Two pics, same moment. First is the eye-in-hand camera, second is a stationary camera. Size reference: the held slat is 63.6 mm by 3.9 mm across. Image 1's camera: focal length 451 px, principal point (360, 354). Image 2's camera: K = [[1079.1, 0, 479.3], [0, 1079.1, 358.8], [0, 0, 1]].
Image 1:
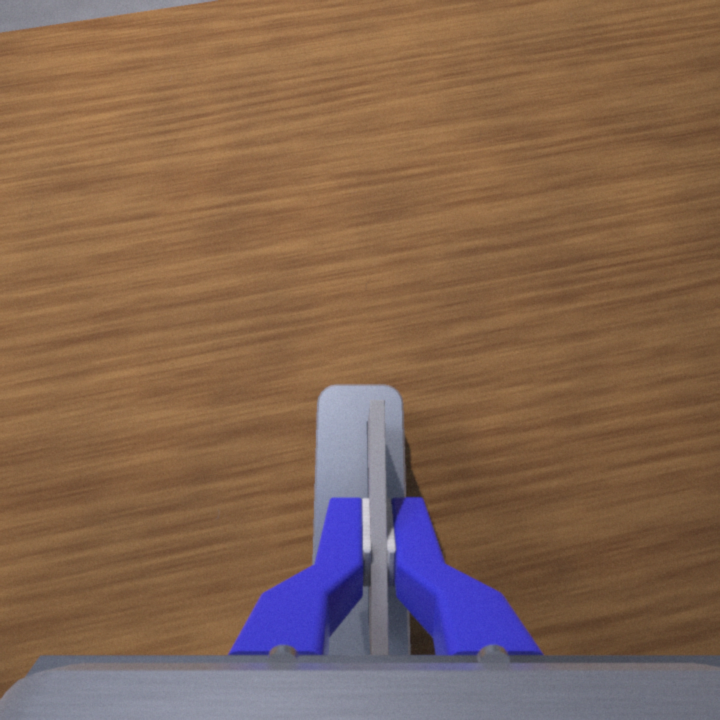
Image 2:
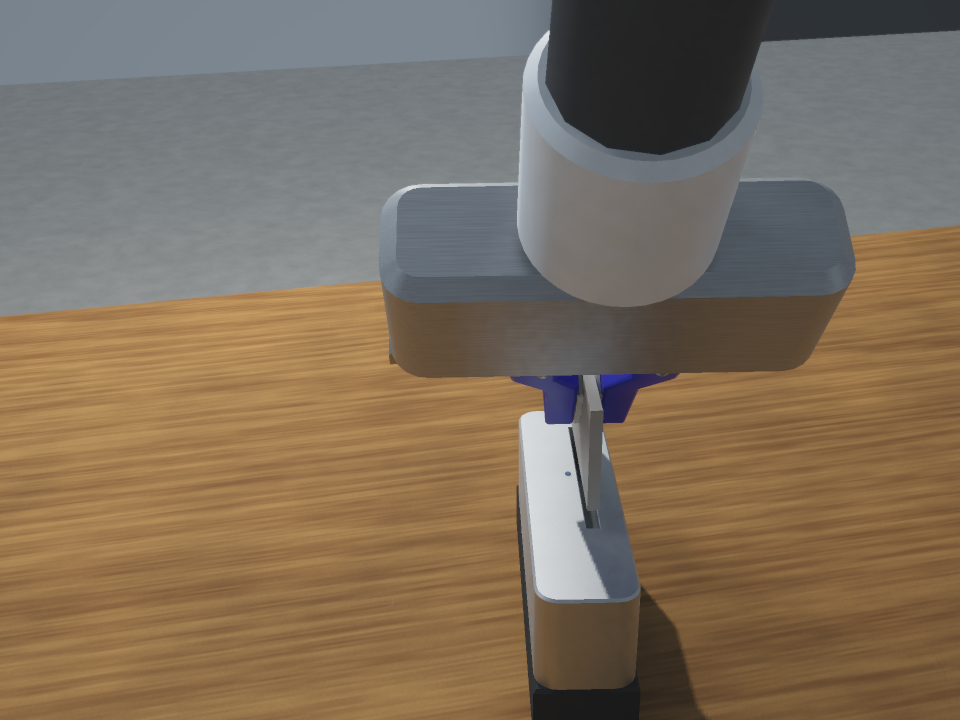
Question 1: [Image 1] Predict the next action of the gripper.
It's lined up and straight, so push it straight in.
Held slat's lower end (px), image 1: (374, 518)
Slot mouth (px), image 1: (374, 517)
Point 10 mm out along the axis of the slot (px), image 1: (375, 519)
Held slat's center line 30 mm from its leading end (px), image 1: (378, 525)
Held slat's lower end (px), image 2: (583, 457)
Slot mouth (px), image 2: (583, 473)
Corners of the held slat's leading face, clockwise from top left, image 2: (569, 412), (580, 412), (599, 510), (587, 510)
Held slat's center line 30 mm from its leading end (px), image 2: (585, 379)
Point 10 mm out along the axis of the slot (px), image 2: (584, 448)
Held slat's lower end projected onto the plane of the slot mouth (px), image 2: (582, 473)
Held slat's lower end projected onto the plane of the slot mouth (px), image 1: (374, 517)
